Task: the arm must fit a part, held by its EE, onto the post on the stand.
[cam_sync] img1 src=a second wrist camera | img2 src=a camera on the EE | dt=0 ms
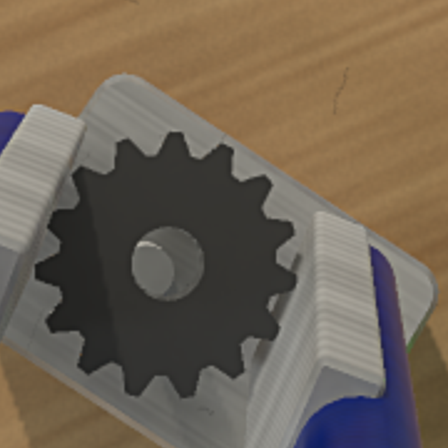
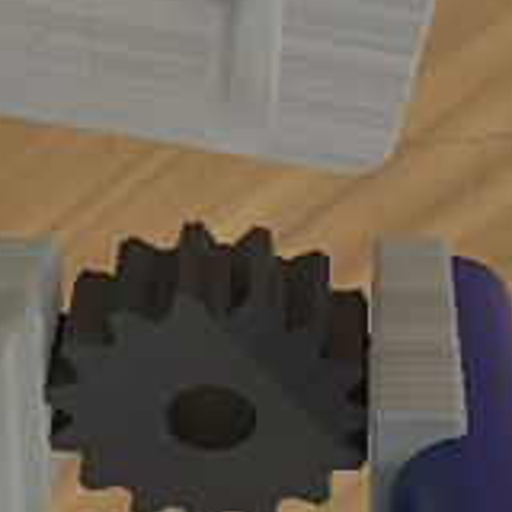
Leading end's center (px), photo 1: [165, 260]
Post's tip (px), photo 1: [147, 272]
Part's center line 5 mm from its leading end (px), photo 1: [167, 262]
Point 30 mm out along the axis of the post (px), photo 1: [156, 289]
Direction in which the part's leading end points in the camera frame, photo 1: [-0.13, 0.16, 0.98]
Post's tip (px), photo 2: [238, 126]
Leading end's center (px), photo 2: [217, 343]
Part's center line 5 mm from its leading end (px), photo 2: [213, 394]
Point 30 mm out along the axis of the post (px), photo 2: [210, 393]
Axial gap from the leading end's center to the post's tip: 22.7 mm
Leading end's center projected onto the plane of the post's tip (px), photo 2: [237, 149]
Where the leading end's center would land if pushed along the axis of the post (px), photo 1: [156, 252]
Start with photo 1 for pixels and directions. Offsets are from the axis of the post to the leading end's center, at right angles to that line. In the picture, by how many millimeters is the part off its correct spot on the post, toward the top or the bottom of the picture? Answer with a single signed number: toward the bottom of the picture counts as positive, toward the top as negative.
-2.2 mm
